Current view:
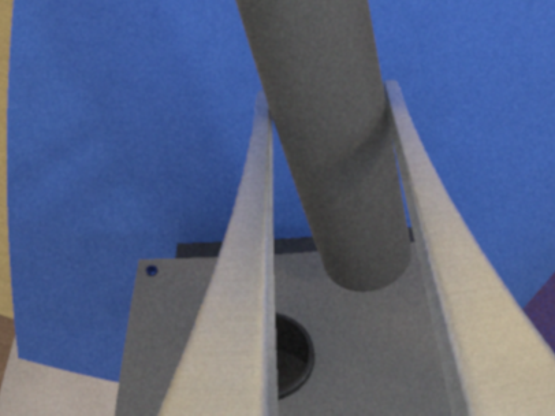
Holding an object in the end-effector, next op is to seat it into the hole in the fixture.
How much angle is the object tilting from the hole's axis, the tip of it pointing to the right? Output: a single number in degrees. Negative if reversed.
8

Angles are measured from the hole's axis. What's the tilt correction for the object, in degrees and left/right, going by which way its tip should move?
8° left

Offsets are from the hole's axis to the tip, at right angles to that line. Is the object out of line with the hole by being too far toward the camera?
No

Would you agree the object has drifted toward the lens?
No

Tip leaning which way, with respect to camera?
Away from the camera.
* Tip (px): (366, 254)
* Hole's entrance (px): (261, 352)
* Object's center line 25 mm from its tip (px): (353, 204)
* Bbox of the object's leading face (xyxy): [323, 220, 411, 291]
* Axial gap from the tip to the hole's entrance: 9.4 mm
